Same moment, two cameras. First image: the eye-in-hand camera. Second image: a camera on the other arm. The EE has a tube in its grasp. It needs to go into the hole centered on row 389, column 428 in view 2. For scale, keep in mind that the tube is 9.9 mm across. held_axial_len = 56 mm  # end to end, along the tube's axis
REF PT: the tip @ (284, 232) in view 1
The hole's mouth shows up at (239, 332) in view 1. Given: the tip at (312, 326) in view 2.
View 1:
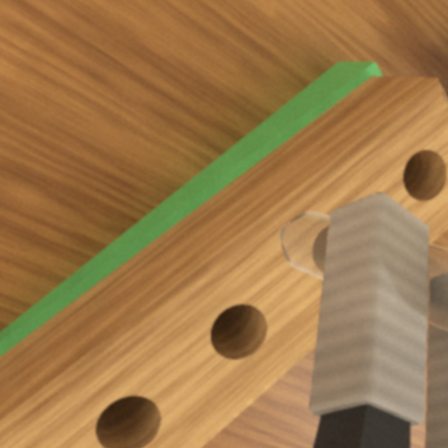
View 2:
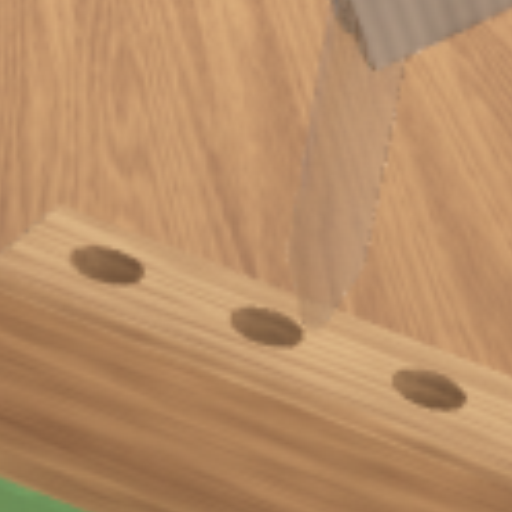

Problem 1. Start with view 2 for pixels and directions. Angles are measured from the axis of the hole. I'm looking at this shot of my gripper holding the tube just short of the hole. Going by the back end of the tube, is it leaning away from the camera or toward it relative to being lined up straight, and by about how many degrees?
Away from the camera, 2.9°

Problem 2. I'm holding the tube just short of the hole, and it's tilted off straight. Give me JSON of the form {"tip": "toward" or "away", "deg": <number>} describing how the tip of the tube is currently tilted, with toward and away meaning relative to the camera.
{"tip": "toward", "deg": 2.9}

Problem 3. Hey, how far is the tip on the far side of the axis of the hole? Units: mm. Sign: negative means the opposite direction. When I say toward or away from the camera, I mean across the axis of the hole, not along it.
-11.5

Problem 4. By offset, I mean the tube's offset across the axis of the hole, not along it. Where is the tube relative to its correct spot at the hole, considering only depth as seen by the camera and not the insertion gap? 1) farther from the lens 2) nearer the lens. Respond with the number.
2

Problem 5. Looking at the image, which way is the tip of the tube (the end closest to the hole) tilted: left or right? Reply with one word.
right

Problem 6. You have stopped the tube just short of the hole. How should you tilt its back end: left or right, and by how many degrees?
Right, 4.8°
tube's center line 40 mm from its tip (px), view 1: (427, 281)
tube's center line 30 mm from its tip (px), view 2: (358, 86)
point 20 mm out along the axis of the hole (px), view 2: (474, 254)
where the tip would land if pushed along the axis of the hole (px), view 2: (294, 389)
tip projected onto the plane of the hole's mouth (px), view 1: (264, 223)
